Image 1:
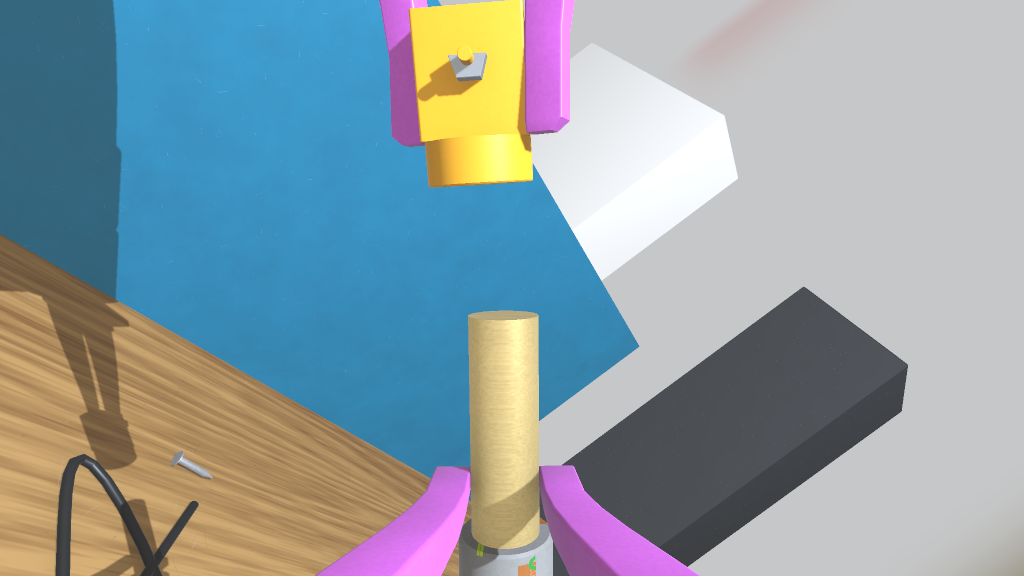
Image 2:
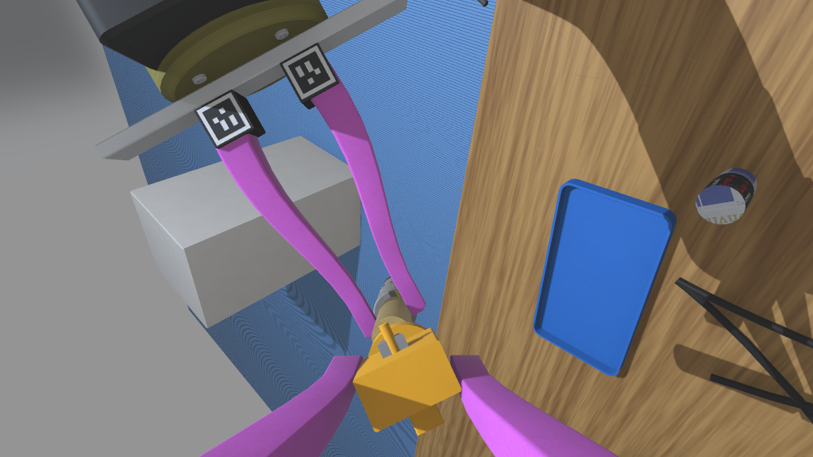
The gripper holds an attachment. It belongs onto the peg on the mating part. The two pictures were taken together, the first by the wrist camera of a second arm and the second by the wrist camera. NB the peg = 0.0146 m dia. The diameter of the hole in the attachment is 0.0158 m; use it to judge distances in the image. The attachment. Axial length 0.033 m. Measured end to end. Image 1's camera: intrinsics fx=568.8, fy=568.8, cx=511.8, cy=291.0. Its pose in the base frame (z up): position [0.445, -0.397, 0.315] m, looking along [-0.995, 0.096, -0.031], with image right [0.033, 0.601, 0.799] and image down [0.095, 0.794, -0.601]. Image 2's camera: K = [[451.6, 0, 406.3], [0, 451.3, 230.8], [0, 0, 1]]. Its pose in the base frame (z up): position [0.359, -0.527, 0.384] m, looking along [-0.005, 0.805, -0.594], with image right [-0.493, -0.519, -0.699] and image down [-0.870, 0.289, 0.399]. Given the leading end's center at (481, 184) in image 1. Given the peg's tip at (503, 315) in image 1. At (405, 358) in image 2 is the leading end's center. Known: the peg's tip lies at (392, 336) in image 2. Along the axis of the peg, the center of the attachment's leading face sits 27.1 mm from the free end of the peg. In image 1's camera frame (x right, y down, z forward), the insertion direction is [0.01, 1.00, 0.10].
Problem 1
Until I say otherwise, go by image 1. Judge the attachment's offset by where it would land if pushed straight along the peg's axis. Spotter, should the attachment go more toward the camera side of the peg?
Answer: Yes

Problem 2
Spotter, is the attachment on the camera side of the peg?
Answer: No

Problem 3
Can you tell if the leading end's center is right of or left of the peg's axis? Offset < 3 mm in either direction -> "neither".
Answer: left

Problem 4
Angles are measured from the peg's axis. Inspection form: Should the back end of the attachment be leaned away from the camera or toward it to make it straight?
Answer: The back end should be leaned 5° away from the camera.

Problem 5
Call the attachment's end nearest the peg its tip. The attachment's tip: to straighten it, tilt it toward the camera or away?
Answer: Toward, by 5°.

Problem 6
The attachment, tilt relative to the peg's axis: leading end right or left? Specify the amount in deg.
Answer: right, 3°
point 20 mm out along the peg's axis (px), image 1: (502, 218)
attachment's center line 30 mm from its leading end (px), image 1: (470, 30)
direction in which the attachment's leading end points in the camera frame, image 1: [0.06, 0.98, 0.18]
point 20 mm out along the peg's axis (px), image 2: (390, 351)
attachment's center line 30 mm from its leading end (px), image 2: (407, 382)
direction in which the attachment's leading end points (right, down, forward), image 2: [-0.01, 0.09, 1.00]
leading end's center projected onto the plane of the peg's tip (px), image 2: (405, 336)
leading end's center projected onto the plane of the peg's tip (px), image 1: (483, 313)

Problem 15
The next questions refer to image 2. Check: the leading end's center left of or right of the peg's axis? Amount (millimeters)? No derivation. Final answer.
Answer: right, 5 mm
